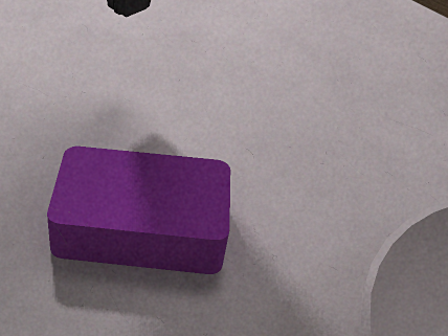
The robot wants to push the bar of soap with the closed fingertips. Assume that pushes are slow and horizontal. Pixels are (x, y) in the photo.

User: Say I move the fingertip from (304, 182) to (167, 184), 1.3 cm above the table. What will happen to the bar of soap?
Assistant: It slides, and turns counterclockwise by about 20° (seen from above).

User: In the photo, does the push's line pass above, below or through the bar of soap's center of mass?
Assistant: Above it
